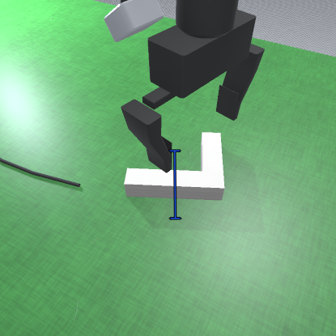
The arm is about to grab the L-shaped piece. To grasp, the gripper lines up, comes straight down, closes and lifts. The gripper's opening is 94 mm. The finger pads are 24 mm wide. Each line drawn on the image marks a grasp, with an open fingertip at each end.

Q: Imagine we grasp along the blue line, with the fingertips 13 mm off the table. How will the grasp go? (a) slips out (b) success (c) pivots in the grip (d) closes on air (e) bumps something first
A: b
